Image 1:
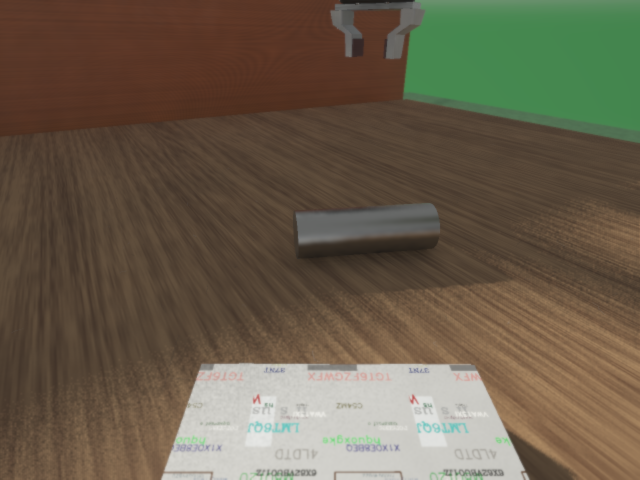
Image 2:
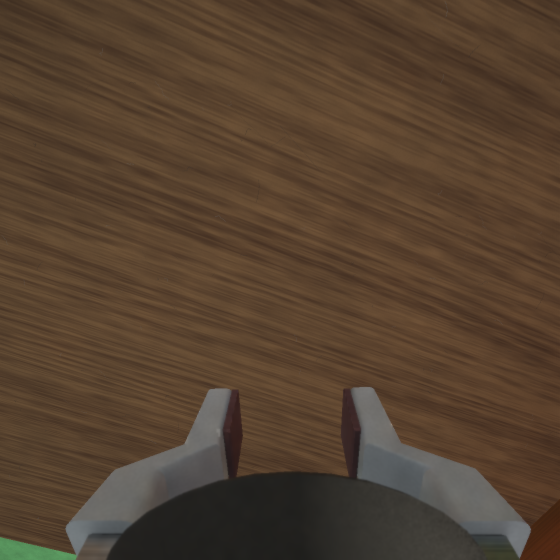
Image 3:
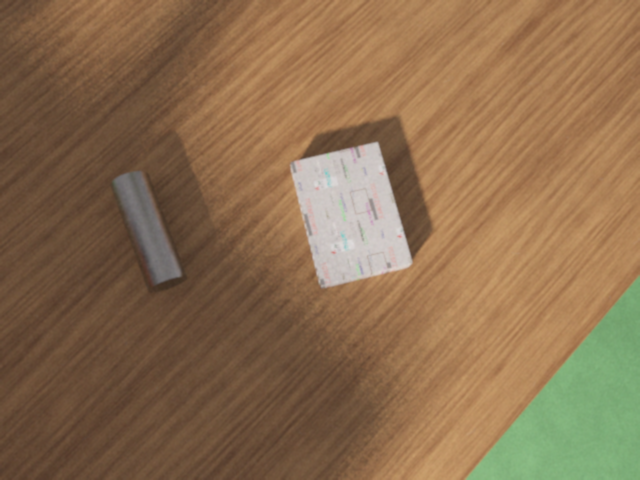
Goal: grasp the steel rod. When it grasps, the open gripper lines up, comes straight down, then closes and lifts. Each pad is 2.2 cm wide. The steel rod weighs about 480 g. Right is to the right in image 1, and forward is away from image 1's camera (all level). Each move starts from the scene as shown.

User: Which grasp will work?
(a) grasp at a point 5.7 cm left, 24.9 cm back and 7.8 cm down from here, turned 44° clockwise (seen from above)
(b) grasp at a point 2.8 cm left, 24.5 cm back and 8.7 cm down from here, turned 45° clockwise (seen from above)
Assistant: (b)

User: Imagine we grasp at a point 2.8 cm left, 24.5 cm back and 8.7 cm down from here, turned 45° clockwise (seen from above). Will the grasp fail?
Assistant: No

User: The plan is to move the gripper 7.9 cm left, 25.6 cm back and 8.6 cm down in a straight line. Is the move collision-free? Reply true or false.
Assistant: false

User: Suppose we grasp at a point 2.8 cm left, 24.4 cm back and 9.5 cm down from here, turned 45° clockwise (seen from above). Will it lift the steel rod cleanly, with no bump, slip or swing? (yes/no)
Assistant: yes

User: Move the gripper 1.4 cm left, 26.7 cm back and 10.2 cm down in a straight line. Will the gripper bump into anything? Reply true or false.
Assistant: true
